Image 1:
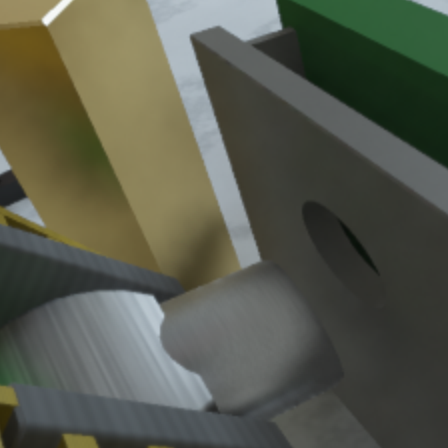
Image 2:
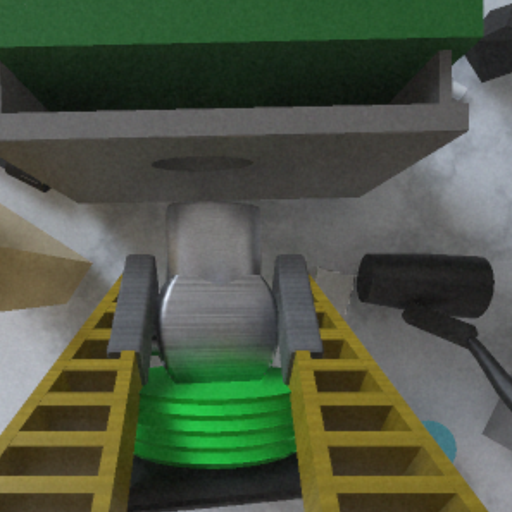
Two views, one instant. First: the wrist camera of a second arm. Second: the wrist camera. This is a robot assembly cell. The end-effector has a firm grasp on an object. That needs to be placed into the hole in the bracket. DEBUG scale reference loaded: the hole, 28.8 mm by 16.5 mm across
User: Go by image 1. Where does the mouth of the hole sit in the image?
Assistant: (341, 253)
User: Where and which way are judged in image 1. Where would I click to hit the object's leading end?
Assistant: (304, 318)
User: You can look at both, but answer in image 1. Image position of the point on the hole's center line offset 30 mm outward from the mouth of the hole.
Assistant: (180, 328)
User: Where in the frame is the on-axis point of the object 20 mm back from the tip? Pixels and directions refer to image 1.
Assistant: (196, 369)
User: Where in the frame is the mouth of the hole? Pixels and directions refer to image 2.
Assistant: (201, 164)
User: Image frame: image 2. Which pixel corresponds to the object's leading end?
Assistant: (214, 206)
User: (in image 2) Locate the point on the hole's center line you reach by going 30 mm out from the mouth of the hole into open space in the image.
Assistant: (204, 270)
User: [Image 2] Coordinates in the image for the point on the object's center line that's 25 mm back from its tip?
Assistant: (214, 290)
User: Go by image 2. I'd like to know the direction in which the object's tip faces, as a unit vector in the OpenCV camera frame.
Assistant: [0.00, -1.00, -0.01]
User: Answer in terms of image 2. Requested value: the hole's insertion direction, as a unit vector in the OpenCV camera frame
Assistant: [-0.02, -1.00, -0.02]
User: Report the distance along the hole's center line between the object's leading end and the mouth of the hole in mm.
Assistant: 10.8 mm
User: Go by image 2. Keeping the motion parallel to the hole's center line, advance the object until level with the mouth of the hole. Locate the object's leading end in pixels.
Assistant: (213, 169)
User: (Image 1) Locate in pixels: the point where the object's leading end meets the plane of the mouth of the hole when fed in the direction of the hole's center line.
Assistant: (357, 292)
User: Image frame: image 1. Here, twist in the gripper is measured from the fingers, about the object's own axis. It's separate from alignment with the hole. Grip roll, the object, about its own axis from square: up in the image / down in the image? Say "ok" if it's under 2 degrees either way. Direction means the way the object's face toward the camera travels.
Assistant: down
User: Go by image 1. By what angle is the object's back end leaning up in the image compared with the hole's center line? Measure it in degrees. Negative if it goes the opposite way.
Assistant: 1
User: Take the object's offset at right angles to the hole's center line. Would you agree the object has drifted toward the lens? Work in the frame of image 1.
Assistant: No
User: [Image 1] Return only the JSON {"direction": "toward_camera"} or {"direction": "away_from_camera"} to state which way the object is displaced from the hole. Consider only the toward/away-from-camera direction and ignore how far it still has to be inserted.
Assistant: {"direction": "away_from_camera"}
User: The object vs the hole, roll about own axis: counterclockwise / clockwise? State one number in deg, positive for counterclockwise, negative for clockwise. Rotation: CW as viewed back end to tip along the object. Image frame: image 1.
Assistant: -12
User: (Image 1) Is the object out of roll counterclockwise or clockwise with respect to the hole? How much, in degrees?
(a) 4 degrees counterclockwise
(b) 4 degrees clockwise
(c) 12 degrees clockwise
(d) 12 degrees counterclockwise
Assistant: c
